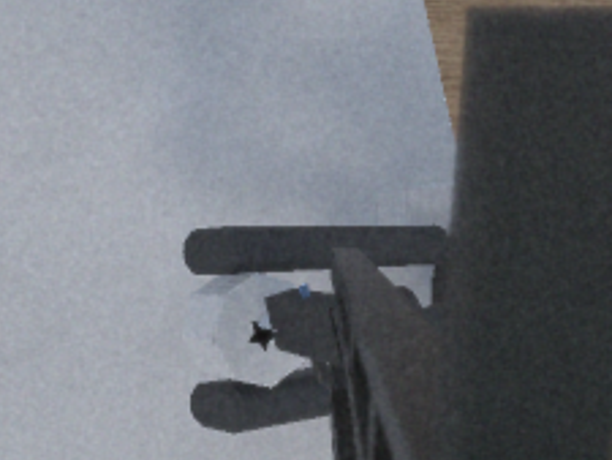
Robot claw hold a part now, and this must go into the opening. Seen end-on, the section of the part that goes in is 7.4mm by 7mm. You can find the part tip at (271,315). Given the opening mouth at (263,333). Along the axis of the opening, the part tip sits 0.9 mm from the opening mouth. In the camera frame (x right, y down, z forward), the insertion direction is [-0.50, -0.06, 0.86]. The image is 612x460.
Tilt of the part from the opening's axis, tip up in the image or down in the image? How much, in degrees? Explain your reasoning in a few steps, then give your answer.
Tip at (271,315)
20 mm back along its center line: (316,325)
If it were straight, that would be at (322,321)
The difference has a component of 4.8 px down in the image
At about 5.11 px/mm, that's 4.8 / 5.11 = 0.9 mm
Its rear end leans asin(0.9 / 20) = 3° that way, so its tip points up in the image
So: 3° up
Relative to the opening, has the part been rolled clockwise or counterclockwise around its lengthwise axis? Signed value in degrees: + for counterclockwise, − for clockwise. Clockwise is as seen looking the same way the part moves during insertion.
8
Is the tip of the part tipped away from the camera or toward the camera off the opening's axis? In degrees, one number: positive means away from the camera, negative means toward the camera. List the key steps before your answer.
If it were straight, the part would be seen about 30° from end-on
It's seen about 27° from end-on
Its rear end leans 30 - 27 = 3° toward the camera, so its tip points away from the camera
So: 3
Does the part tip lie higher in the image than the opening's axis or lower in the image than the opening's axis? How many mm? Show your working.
Tip at (271,315), opening at (263,333)
Gap along the axis ≈ 0.9 mm
Pushed straight in, it lands at (269,315)
Its miss has a component of 18.5 px up in the image
Scale that way ≈ 4.62 px/mm
Offset = 18.5 / 4.62 = 4.0 mm
So: 4.0 mm higher
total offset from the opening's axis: 4.1 mm
